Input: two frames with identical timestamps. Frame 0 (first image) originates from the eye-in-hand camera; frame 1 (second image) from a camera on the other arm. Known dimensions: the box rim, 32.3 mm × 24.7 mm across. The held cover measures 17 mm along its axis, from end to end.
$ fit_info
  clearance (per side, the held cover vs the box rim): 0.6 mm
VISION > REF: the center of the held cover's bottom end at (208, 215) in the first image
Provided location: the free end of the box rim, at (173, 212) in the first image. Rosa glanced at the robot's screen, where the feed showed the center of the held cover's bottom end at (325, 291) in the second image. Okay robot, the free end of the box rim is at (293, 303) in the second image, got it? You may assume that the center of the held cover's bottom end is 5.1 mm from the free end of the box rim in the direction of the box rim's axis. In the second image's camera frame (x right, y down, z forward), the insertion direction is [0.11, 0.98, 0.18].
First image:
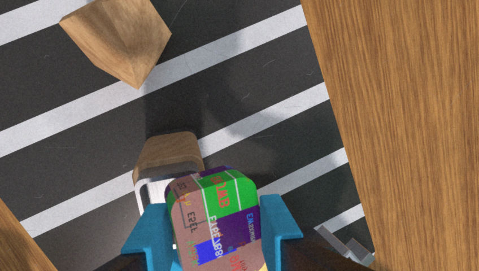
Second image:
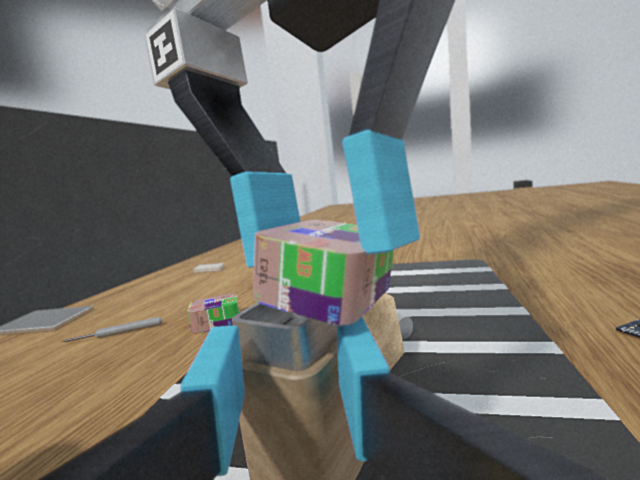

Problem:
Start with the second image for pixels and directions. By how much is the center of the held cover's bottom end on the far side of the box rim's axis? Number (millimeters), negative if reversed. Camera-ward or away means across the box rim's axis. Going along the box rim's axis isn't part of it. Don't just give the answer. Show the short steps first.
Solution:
The second image: leading end at (325, 291), box rim at (293, 303)
The first image: leading end at (208, 215), box rim at (173, 212)
Let g be the gap along the axis, d the offset away from the second image's camera, and s the offset to the right in the second image
s ≈ 10.0 mm
In the second image it looks 1.8 mm out along the axis: 0.94 g + 0.34 d - 0.02 s = 1.8
In the first image it looks 1.7 mm out along the axis: 0.48 g - 0.63 d - 0.61 s = 1.7
Solving: g = 5.2 mm, d = -8.4 mm
Final answer: -8.4
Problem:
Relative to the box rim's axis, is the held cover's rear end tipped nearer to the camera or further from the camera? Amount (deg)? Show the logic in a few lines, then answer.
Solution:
Leading end at (325, 291)
10 mm back along its center line: (328, 257)
If it were straight, that would be at (321, 257)
The difference has a component of 0.4 px nearer to the camera
At about 0.86 px/mm, that's 0.4 / 0.86 = 0.5 mm
Its rear end leans asin(0.5 / 10) = 3° that way, so its leading end points further from the camera
Final answer: 3° nearer
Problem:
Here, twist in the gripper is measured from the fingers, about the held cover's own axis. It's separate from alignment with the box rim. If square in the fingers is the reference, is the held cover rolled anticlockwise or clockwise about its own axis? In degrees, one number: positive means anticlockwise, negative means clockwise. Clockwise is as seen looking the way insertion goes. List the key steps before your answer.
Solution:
Across its leading end, its midline runs from (283, 280) to (374, 304)
Square in the fingers, that would run from (286, 279) to (372, 306)
So it's rolled about 7° anticlockwise
Final answer: 7
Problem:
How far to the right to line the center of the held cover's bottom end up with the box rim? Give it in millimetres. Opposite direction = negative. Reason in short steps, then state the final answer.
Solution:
Leading end at (325, 291), box rim at (293, 303)
Gap along the axis ≈ 5.1 mm
Pushed straight on, it lands at (327, 309)
Its miss has a component of 33.9 px to the right
Scale that way ≈ 3.38 px/mm
Offset = 33.9 / 3.38 = 10.0 mm
Final answer: -10.0
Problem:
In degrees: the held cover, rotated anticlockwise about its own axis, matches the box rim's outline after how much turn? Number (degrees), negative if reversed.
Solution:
-1
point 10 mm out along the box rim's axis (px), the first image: (173, 226)
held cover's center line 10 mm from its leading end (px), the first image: (216, 227)
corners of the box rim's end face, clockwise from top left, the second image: (226, 320), (289, 284), (351, 288), (298, 330)
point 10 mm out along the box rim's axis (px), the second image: (288, 272)
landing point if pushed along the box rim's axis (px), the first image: (207, 209)
